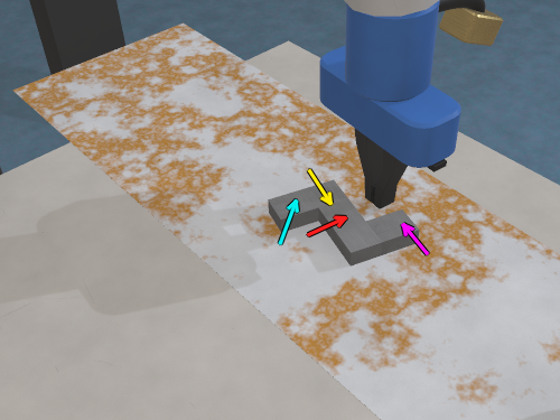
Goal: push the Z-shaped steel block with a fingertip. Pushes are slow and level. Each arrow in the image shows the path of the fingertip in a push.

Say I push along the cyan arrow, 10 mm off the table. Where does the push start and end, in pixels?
From (280, 243) to (296, 201)

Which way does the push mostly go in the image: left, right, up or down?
up

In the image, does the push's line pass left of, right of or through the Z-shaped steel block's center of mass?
Left of it

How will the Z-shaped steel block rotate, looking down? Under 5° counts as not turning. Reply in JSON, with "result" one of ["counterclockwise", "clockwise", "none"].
{"result": "clockwise"}
